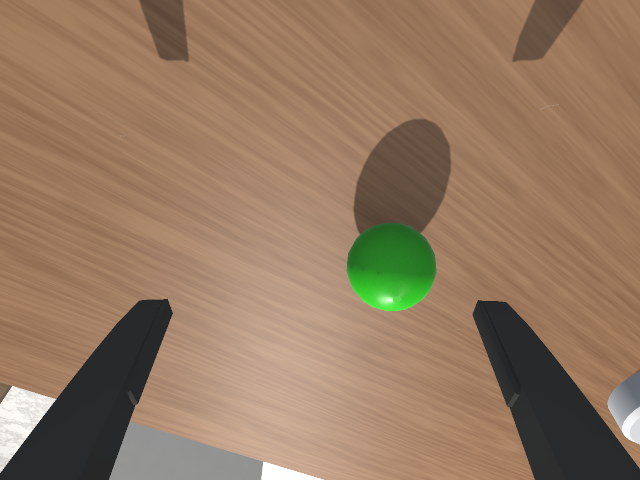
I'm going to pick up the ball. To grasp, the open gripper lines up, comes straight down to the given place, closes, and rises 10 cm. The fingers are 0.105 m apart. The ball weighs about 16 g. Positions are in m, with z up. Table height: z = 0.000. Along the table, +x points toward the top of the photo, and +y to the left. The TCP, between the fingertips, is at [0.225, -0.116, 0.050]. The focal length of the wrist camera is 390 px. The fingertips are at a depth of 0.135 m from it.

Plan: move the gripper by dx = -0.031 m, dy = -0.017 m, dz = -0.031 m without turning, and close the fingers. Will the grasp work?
No
